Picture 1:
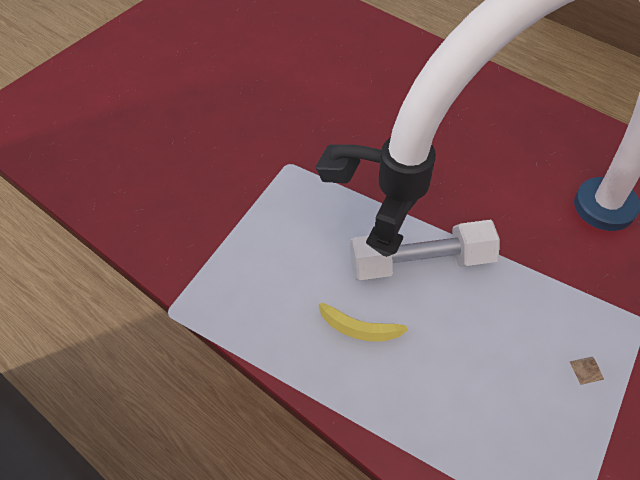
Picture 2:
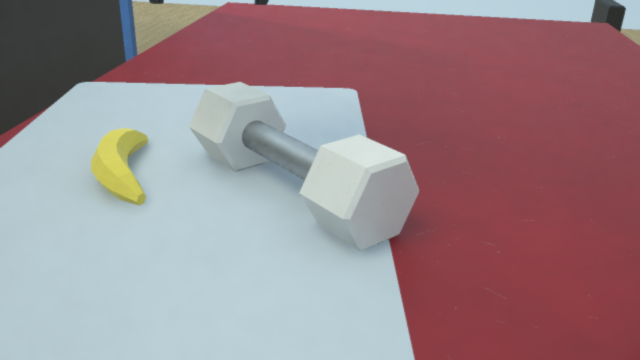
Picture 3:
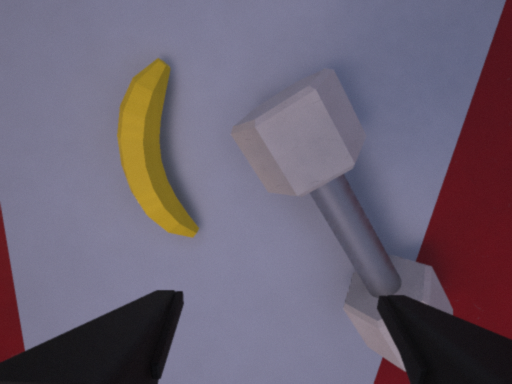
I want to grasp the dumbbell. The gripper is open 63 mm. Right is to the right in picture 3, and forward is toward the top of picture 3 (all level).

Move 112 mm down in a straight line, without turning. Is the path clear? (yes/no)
no
